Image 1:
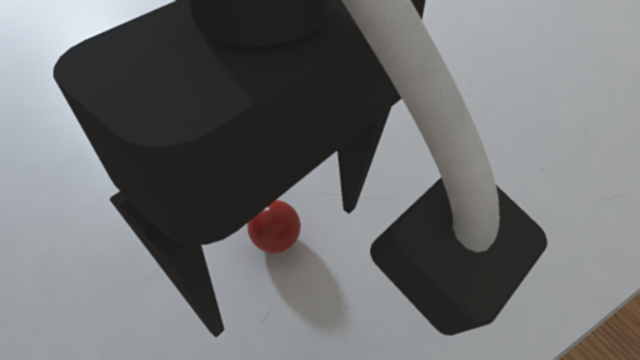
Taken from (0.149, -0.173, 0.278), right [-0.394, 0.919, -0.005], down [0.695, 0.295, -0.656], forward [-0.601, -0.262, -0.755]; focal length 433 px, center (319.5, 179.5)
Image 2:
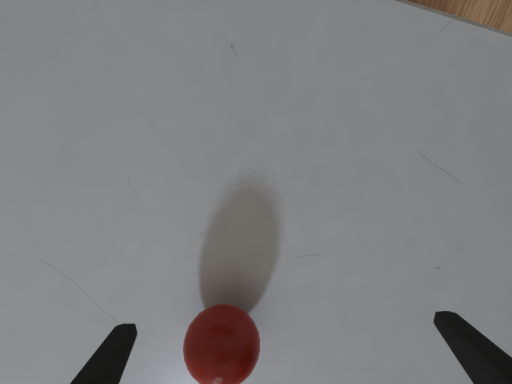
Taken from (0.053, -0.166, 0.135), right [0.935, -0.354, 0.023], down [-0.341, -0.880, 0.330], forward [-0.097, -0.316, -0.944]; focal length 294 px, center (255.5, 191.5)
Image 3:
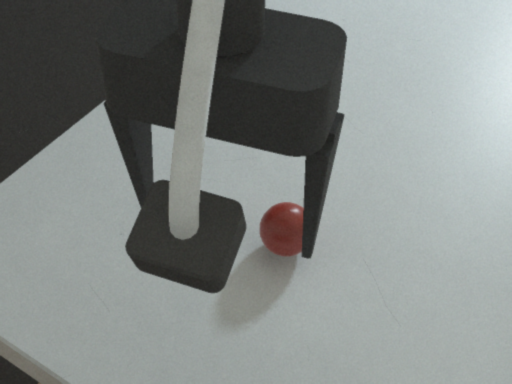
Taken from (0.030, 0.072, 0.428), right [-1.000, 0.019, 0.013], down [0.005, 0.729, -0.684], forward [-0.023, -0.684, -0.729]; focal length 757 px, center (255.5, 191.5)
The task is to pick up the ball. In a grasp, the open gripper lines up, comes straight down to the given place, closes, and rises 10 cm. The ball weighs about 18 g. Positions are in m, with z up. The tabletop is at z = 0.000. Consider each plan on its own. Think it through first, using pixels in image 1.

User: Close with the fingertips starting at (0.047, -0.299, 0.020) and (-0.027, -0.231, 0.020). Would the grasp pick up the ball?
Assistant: Open fingertips: (207, 272) and (343, 221)
Their height above the table: 0.020 m
Way in: clear.
The fingers overlap it by 0.012 m from their tips.
They meet a corner or a slope.
That's too steep for friction to hold.
Answer: No

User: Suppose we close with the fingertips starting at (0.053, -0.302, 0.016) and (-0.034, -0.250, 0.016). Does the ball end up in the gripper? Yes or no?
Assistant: Open fingertips: (200, 280) and (323, 210)
Their height above the table: 0.016 m
Way in: clear.
The fingers overlap it by 0.022 m from their tips.
Width at the pads: 0.036 m
Once gripped, the pads press on it about 20° from head-on.
Weight: about 18 g
Center of mass: (274, 226), 0.007 m horizontally from the middle of where it's gripped
The pads can hold that.
Answer: Yes
